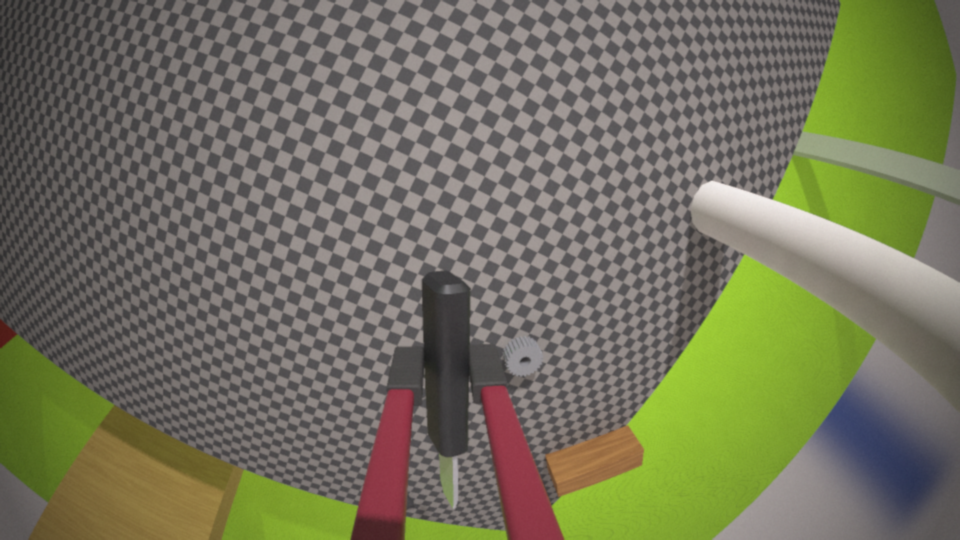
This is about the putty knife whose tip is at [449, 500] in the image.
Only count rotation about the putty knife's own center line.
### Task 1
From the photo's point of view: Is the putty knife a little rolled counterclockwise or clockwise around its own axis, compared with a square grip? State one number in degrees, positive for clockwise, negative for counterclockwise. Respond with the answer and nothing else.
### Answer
-21
